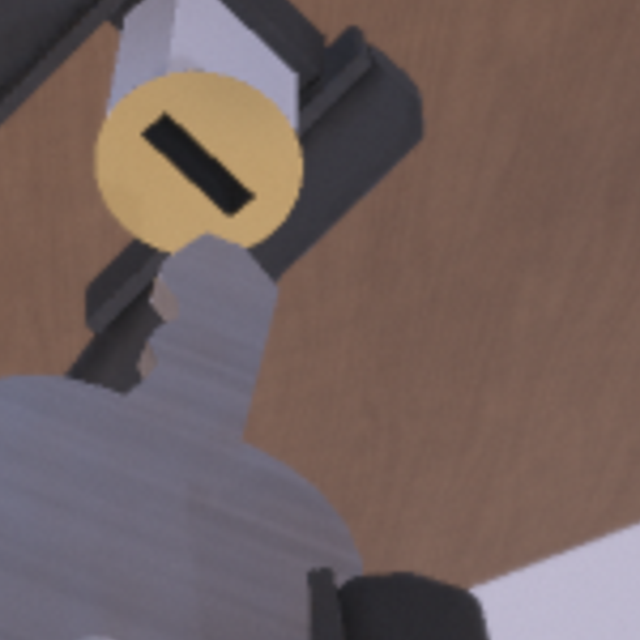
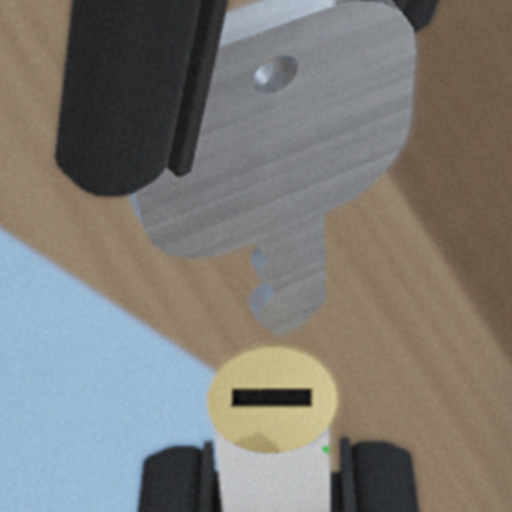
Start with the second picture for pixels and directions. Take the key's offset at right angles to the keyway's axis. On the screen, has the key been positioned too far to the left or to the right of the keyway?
It has been positioned too far to the right.

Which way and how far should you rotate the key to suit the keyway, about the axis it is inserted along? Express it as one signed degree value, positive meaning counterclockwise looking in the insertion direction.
-27°

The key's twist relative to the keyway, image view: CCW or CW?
CCW

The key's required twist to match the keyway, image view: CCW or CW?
CW

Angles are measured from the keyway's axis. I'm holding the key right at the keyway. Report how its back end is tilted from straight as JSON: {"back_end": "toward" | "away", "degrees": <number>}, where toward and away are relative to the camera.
{"back_end": "toward", "degrees": 10}

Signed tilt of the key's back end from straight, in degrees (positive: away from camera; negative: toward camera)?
-10°

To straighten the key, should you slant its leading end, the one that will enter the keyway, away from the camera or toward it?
toward

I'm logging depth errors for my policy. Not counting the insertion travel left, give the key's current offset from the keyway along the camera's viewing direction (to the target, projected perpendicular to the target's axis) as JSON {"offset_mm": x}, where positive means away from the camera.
{"offset_mm": 0.9}

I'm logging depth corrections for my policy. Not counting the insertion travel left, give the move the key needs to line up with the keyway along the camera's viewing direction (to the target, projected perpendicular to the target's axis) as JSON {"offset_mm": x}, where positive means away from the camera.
{"offset_mm": -0.9}

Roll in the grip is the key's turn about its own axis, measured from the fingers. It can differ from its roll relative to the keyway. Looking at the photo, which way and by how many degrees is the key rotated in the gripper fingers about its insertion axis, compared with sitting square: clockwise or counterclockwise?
clockwise, 21°
